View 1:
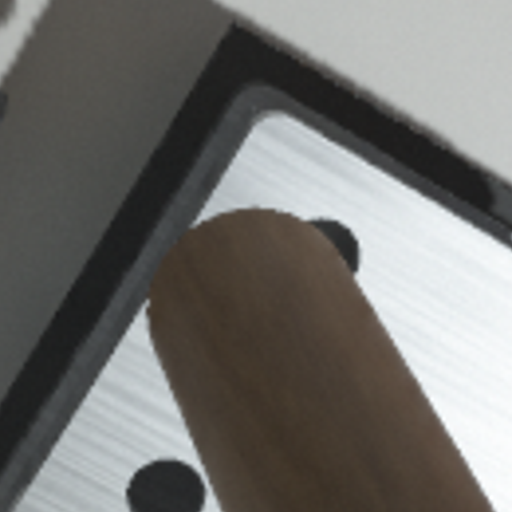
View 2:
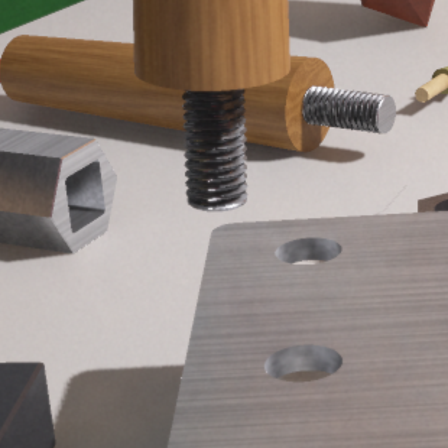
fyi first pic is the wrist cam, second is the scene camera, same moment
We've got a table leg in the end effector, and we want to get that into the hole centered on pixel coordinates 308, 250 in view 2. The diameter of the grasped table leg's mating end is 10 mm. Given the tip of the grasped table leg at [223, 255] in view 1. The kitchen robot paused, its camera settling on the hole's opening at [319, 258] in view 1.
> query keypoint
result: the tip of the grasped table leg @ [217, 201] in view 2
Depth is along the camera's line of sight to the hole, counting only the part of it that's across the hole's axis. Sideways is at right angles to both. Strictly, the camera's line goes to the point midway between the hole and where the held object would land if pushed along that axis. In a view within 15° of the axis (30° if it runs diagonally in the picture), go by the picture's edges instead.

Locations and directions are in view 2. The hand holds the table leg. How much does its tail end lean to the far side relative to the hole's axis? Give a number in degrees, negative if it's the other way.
1

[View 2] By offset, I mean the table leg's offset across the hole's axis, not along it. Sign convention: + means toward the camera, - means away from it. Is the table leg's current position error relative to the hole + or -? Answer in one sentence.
The error is +.

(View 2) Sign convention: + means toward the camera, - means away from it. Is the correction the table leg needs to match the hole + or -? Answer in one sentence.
The correction is -.

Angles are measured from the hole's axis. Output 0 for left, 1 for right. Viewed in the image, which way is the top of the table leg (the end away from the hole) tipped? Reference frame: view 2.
1

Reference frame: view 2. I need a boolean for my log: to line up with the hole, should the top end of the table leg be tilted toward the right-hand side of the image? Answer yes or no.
no
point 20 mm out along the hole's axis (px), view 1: [342, 301]
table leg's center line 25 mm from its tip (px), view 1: [255, 317]
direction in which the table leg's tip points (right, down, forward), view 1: [-0.02, -0.27, 0.96]
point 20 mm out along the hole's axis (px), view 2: [300, 136]
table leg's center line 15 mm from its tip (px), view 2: [214, 111]
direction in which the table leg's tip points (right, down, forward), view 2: [0.00, 0.94, 0.34]
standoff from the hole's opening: 11.2 mm
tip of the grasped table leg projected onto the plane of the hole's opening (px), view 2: [223, 265]
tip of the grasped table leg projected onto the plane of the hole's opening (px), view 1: [215, 232]

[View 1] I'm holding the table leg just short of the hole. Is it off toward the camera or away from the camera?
It's off toward the camera.

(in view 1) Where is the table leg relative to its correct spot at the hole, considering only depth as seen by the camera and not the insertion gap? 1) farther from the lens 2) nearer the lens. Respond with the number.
2
